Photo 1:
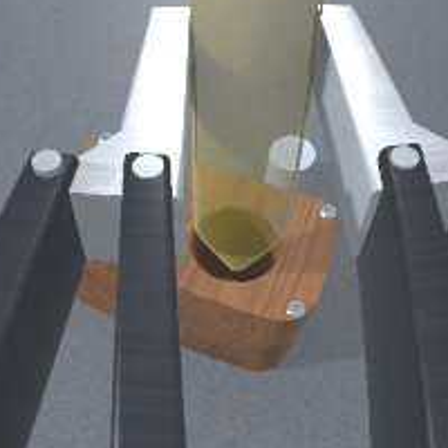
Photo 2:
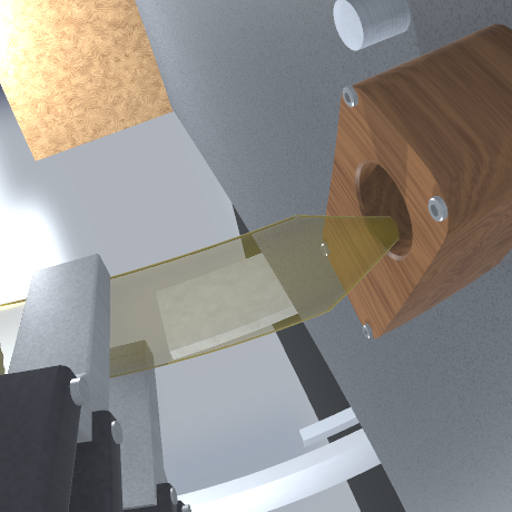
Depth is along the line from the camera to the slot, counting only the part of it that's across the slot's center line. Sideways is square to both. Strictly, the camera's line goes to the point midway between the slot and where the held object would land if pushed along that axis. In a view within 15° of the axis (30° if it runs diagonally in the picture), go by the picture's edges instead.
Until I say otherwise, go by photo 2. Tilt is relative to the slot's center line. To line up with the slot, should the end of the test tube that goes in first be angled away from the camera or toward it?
away
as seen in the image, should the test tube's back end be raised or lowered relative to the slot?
it should be lowered.
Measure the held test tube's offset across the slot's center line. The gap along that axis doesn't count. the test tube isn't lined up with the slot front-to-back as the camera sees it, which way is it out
forward, toward the camera
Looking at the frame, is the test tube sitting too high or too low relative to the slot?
Too low
